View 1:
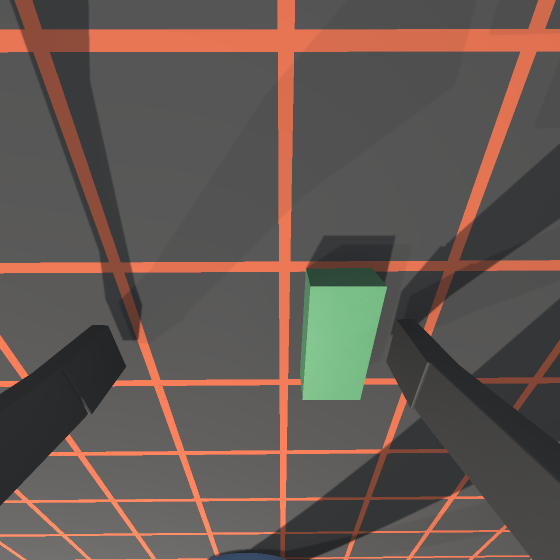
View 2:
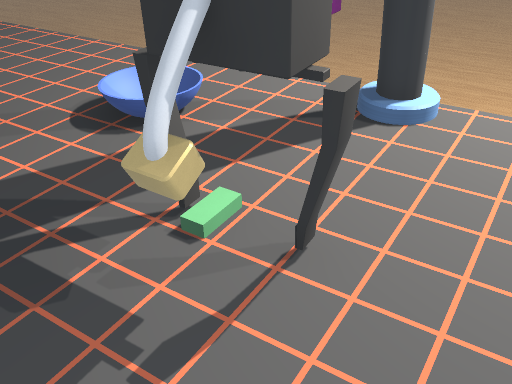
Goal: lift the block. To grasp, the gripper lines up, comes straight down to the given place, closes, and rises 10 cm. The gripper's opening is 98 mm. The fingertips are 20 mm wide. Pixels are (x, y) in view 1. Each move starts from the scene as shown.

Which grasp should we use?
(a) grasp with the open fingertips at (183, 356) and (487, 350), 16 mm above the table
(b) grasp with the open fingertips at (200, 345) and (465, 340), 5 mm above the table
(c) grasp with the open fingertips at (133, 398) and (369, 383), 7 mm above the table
(b)

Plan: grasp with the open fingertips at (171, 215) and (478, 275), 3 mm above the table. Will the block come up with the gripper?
No

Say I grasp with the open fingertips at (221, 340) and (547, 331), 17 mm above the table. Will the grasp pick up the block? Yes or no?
No

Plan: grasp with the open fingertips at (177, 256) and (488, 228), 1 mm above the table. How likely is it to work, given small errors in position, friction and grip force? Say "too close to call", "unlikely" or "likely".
too close to call
